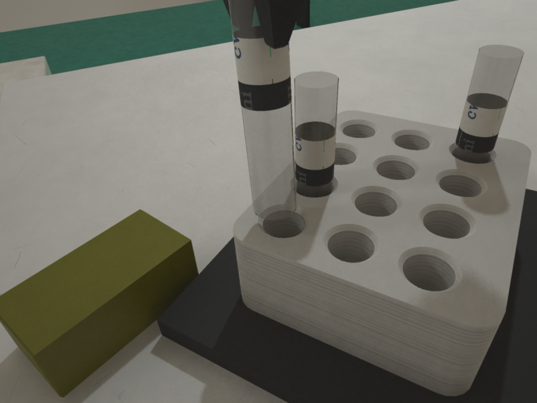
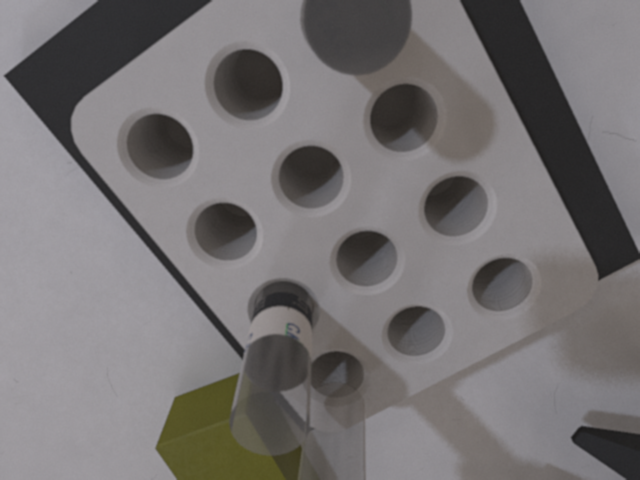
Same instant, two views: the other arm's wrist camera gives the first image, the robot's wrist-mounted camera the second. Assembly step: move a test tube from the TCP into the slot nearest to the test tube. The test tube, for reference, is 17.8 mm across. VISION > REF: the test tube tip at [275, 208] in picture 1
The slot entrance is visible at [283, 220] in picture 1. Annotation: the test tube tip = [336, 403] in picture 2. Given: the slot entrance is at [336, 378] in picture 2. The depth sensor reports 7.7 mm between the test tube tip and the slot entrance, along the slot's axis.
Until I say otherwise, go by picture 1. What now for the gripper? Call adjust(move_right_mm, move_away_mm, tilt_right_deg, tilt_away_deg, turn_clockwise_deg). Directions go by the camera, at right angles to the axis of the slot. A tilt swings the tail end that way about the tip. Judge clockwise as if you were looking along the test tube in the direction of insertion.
adjust(3.5, 1.7, 2, -4, 0)
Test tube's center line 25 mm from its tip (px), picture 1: [270, 154]
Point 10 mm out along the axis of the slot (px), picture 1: [283, 201]
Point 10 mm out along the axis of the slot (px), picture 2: [337, 398]
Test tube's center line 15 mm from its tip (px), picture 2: [334, 437]
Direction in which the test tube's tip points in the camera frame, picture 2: [0.07, -0.37, 0.92]
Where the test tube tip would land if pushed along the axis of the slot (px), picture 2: [336, 388]
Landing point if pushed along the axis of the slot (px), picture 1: [275, 223]
